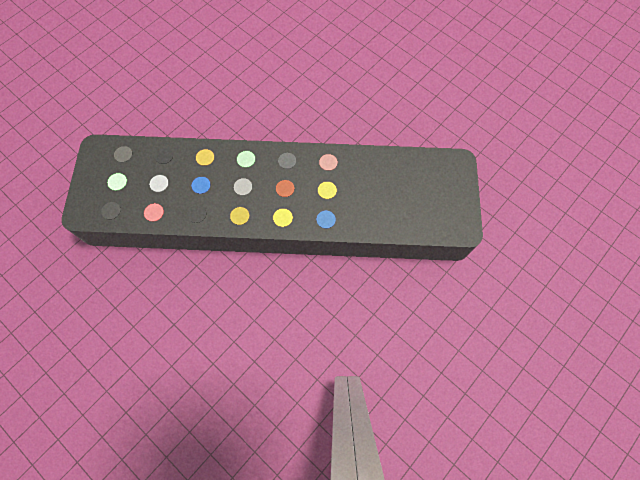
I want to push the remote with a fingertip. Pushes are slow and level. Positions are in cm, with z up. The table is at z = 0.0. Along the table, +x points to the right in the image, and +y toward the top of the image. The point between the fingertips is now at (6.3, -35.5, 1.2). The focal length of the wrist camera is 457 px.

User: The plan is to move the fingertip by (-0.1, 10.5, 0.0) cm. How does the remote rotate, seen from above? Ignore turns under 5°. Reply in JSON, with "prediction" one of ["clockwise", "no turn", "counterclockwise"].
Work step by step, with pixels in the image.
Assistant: The push goes from (346, 382) to (339, 119).
In the image, it goes mostly up.
The center of mass is at (276, 197).
The push's line passes right of the center of mass.
Pushing up, right of the center of mass, turns it counterclockwise.
Answer: {"prediction": "counterclockwise"}

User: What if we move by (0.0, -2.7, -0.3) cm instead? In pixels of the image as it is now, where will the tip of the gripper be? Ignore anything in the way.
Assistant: (347, 471)

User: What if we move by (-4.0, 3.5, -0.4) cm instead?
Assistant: (235, 285)

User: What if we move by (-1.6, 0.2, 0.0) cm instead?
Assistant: (297, 377)

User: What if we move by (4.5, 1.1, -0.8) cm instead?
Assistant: (468, 351)

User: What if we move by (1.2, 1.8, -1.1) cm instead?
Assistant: (374, 333)

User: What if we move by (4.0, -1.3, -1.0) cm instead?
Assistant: (459, 422)
